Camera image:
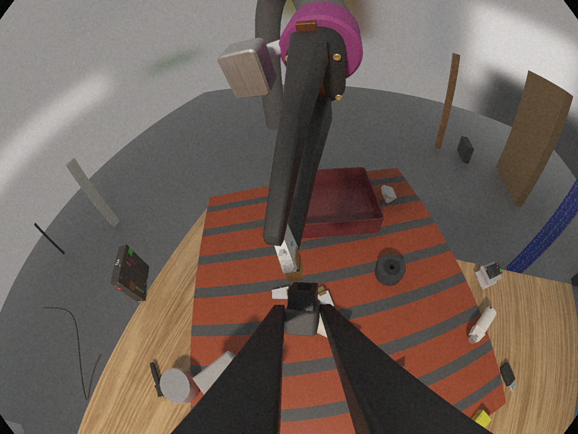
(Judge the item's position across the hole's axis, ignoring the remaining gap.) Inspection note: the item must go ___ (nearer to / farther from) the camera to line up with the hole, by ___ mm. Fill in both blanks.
Farther from, 10.5 mm
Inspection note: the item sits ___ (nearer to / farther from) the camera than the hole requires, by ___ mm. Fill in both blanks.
Nearer to, 10.5 mm
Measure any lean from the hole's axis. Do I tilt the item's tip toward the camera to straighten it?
Yes.
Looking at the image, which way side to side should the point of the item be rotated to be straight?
Left
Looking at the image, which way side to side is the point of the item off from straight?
Right
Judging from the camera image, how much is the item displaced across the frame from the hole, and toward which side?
3.7 mm toward the left
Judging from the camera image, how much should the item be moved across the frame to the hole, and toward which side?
3.7 mm toward the right
